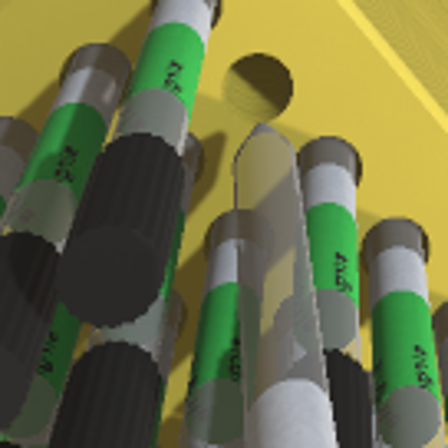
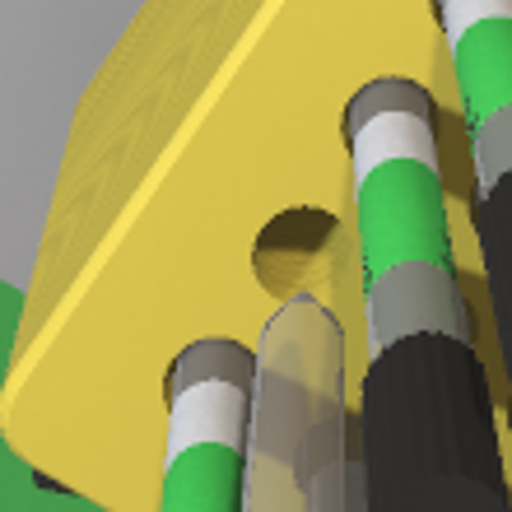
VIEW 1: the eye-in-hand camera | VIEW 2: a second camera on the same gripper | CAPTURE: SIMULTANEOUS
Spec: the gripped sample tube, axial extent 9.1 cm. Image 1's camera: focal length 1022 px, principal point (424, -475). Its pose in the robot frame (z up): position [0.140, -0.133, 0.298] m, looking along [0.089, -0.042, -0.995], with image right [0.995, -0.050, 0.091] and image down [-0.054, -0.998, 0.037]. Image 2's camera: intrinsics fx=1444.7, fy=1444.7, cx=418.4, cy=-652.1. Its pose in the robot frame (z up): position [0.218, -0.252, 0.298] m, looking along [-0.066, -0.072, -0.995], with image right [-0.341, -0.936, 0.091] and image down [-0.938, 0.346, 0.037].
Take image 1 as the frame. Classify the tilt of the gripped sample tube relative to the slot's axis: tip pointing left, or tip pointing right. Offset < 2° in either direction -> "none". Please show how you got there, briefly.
Tip at (261, 129)
30 mm back along its center line: (277, 299)
If it were straight, that would be at (241, 304)
The difference has a component of 34.4 px right
At about 9.37 px/mm, that's 34.4 / 9.37 = 3.7 mm
Its tail end leans asin(3.7 / 30) = 7° that way, so its tip points left
Final answer: Left

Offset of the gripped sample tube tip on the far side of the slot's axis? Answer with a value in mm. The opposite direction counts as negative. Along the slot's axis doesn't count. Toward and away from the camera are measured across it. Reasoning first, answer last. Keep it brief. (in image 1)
Image 1: tip at (261, 129), slot at (257, 88)
Image 2: tip at (304, 301), slot at (302, 255)
Let g be the gap along the axis, d the offset away from image 1's camera, and s the offset to the right in image 1
s ≈ 1.2 mm
In image 1 it looks 4.7 mm out along the axis: 0.51 g + 0.86 d - 0.01 s = 4.7
In image 2 it looks 3.9 mm out along the axis: 0.56 g - 0.14 d - 0.82 s = 3.9
Solving: g = 8.8 mm, d = 0.3 mm
Final answer: 0.3

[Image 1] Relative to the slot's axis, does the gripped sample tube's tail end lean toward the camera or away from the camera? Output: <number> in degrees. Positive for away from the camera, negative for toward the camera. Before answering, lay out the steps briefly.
If it were straight, the gripped sample tube would be seen about 32° from end-on
It's seen about 32° from end-on
Its tail end leans 32 - 32 = 0°
Final answer: 0

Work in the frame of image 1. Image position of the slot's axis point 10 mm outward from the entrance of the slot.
(251, 132)

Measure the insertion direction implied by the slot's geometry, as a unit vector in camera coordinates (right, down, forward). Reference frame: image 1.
[-0.09, -0.04, 1.00]

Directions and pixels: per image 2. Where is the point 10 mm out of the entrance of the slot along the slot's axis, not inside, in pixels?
(303, 323)

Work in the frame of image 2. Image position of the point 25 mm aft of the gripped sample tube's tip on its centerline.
(294, 482)

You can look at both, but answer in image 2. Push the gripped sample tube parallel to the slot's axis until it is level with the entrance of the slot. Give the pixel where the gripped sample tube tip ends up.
(303, 243)

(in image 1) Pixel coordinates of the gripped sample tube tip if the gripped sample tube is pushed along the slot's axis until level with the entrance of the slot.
(265, 91)
